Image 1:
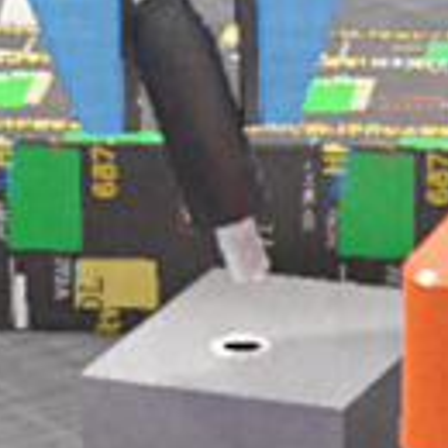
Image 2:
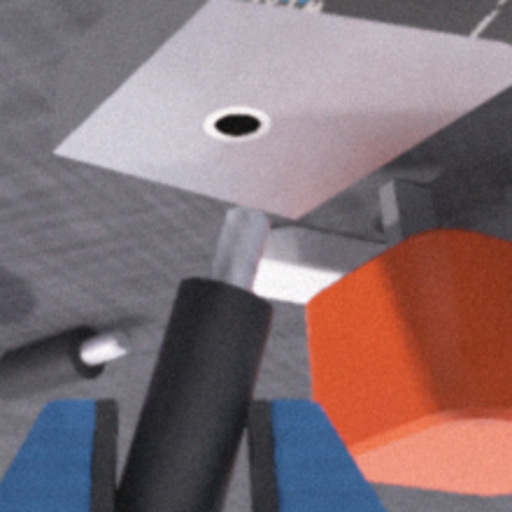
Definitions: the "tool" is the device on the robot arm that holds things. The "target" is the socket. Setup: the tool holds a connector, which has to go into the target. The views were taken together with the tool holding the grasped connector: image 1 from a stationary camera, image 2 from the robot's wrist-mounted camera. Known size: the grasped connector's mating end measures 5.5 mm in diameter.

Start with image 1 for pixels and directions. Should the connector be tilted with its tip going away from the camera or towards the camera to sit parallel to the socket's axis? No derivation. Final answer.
towards
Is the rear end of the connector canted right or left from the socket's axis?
left
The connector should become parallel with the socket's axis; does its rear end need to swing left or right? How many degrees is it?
right, 16°
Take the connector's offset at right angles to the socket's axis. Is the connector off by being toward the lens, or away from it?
Toward the lens, 2.0 mm.
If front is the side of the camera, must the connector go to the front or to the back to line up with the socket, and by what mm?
To the back, 2.0 mm.
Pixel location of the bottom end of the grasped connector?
[251, 276]
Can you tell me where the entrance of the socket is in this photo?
[241, 346]
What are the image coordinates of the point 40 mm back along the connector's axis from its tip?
[166, 25]
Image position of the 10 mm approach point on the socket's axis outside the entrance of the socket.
[240, 279]
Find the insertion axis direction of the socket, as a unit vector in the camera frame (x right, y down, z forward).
[0.02, 0.88, 0.48]
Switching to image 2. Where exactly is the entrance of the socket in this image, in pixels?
[237, 124]
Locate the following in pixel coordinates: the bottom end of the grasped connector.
[250, 212]
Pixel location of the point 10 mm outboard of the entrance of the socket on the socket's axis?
[240, 195]
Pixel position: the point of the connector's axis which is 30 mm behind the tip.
[180, 463]
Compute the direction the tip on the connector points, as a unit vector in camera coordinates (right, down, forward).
[0.30, -0.82, 0.49]
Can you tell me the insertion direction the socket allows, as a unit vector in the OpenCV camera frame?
[0.00, -0.81, 0.59]
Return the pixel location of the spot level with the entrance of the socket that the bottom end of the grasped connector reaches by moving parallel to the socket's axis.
[246, 133]
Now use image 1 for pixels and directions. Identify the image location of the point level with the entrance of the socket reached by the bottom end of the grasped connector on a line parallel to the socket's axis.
[252, 350]
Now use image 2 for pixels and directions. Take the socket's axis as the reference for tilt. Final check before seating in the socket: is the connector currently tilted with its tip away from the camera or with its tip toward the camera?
It is tilted with its tip 4° toward the camera.
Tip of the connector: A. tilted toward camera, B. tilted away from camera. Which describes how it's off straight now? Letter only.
A
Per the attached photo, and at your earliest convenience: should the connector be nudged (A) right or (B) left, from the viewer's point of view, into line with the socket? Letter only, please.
B
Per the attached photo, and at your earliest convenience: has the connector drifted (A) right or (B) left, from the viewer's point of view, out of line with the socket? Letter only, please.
A
